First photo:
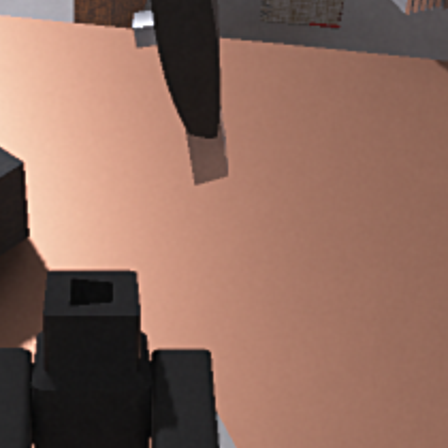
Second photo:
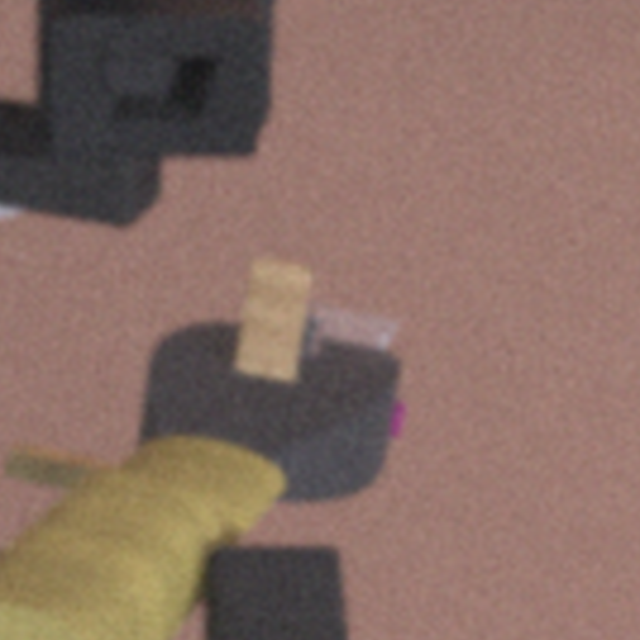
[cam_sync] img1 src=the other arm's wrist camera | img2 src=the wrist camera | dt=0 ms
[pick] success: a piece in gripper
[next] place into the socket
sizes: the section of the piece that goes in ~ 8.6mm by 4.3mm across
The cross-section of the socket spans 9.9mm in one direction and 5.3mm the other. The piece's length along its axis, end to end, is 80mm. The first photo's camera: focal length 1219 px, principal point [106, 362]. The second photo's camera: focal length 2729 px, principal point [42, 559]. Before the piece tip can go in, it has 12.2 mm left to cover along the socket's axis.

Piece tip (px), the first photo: [211, 166]
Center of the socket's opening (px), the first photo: [92, 292]
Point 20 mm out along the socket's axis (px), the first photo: [92, 129]
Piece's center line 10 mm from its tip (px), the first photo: [201, 97]
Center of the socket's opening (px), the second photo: [156, 89]
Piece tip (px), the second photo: [339, 336]
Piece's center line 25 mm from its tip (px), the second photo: [262, 415]
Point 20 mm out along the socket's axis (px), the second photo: [162, 184]
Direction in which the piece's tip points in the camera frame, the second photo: [0.31, -0.29, 0.91]
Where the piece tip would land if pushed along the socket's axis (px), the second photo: [327, 272]
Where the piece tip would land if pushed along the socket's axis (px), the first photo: [207, 256]

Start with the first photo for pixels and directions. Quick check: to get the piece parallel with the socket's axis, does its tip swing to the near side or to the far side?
Near side

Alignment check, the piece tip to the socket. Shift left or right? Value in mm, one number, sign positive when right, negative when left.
-15

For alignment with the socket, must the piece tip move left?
Yes

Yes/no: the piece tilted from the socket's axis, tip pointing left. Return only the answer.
No

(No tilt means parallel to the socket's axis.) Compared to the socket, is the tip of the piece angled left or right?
Right.

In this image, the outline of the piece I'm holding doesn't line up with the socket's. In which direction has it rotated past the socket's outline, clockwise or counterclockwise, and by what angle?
Clockwise, 5°.

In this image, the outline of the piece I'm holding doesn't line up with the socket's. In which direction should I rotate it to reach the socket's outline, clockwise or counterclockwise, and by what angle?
Counterclockwise, 5°.

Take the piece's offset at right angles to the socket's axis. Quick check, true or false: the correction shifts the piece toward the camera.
True

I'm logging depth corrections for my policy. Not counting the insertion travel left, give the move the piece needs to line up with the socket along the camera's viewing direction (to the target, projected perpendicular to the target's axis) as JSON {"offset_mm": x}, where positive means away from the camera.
{"offset_mm": -15}

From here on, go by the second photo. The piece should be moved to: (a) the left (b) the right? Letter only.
a
